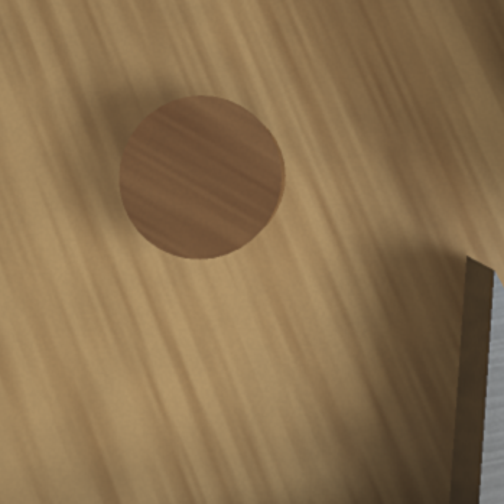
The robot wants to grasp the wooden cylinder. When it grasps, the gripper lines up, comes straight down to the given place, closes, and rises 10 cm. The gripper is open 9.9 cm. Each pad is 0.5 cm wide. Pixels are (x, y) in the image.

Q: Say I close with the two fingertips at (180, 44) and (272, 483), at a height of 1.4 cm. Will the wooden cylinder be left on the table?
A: No
